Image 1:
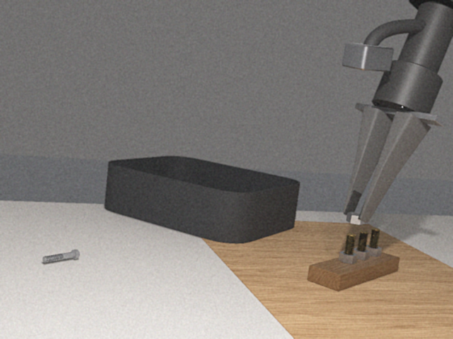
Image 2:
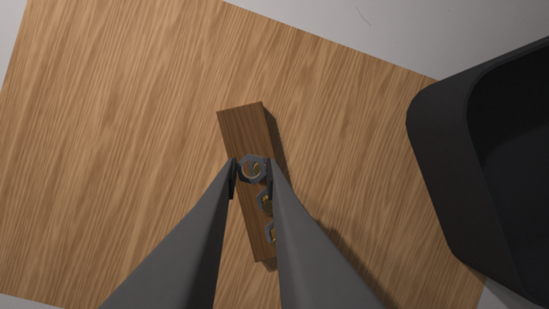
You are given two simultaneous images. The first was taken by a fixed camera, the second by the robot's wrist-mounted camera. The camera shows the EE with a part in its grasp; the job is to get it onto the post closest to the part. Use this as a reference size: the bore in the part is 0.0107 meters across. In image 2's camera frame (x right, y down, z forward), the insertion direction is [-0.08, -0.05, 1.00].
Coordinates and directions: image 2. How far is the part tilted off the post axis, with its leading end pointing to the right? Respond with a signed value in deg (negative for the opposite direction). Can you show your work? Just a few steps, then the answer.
Leading end at [251, 167]
10 mm back along its center line: [251, 169]
If it were straight, that would be at [251, 169]
The difference has a component of 0.7 px to the left
At about 1.78 px/mm, that's 0.7 / 1.78 = 0.4 mm
Its rear end leans asin(0.4 / 10) = 2° that way, so its leading end points to the right
Final answer: 2

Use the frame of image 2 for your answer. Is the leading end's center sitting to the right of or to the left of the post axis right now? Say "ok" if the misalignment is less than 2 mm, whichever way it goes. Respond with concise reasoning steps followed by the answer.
Leading end at [251, 167], post at [260, 170]
Gap along the axis ≈ 14.1 mm
Pushed straight on, it lands at [252, 165]
Its miss has a component of 8.3 px to the left
Scale that way ≈ 1.51 px/mm
Offset = 8.3 / 1.51 = 5.5 mm
Final answer: left

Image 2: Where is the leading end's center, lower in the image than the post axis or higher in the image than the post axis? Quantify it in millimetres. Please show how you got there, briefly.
Leading end at [251, 167], post at [260, 170]
Gap along the axis ≈ 14.1 mm
Pushed straight on, it lands at [252, 165]
Its miss has a component of 4.8 px toward the top of the picture
Scale that way ≈ 1.5 px/mm
Offset = 4.8 / 1.5 = 3.2 mm
Final answer: 3.2 mm higher

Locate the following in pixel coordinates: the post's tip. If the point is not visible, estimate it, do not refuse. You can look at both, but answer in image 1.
[351, 234]

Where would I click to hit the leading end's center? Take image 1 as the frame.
[355, 222]

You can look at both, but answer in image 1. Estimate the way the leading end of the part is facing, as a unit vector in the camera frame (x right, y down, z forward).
[-0.14, 0.97, 0.18]

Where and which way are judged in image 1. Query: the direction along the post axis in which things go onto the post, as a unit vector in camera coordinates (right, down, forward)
[-0.12, 0.98, 0.15]

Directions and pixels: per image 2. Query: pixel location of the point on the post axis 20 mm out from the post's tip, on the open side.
[261, 174]

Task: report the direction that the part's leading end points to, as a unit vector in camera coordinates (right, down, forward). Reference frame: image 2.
[-0.04, -0.05, 1.00]

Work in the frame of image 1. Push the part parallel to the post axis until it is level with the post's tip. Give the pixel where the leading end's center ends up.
[353, 235]

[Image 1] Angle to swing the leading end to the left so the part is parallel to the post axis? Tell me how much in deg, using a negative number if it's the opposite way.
-2

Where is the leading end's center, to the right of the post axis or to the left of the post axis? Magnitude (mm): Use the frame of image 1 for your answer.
1.9 mm right

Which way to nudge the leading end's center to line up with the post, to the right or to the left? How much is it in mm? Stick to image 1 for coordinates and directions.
1.9 mm left

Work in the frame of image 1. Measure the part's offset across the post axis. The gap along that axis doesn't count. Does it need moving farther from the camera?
Yes.

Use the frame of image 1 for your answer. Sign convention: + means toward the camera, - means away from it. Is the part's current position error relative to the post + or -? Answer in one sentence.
The error is +.

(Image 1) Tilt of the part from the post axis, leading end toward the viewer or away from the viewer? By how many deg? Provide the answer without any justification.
2° away
